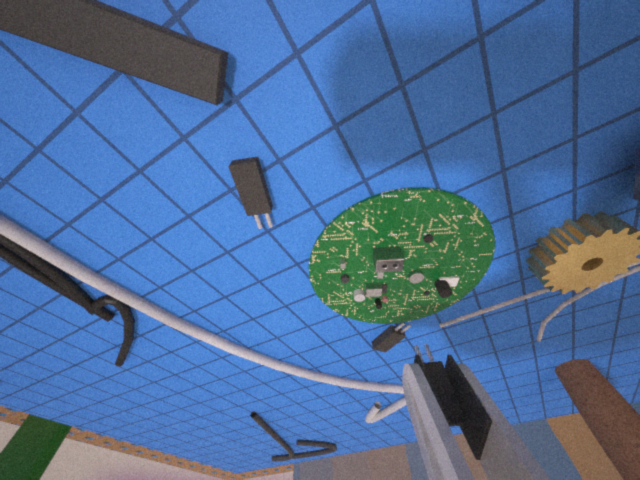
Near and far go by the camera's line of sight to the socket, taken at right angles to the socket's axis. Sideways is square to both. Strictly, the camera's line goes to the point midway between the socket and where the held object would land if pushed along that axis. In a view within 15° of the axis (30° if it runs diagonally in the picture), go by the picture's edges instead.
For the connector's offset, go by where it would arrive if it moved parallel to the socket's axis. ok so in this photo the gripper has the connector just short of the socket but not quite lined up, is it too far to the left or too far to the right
too far to the right
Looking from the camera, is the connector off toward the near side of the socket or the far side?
Far side
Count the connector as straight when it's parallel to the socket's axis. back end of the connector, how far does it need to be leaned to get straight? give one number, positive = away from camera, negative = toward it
-8°
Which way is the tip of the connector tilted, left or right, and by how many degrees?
Left, 2 degrees
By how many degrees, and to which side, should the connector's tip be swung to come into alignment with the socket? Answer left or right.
2 degrees, right
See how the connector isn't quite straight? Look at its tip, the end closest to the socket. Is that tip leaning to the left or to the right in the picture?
Left
